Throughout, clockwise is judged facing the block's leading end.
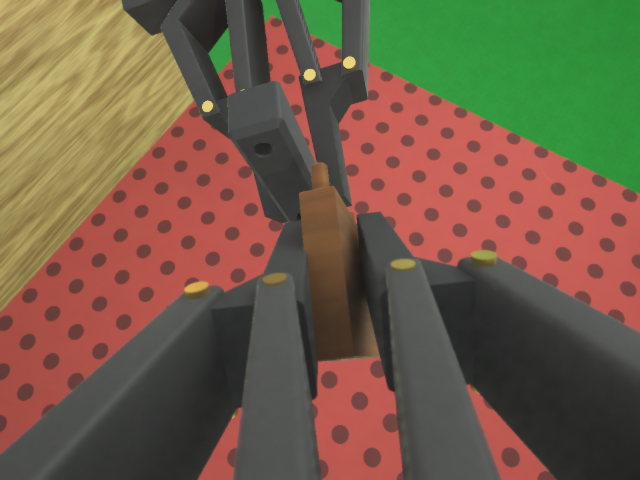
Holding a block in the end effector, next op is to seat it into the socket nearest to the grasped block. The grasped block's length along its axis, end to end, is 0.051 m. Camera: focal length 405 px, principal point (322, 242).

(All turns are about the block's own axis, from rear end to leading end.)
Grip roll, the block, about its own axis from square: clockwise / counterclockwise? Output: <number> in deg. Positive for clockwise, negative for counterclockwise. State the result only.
11

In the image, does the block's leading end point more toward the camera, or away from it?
Away
